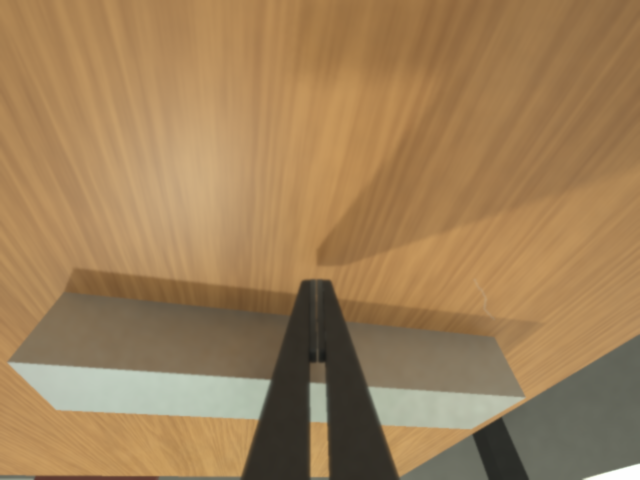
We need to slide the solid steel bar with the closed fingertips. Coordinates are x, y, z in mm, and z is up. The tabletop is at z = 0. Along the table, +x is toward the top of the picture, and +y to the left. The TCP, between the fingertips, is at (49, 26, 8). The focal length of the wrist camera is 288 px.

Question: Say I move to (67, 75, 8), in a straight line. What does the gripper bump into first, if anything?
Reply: Nothing
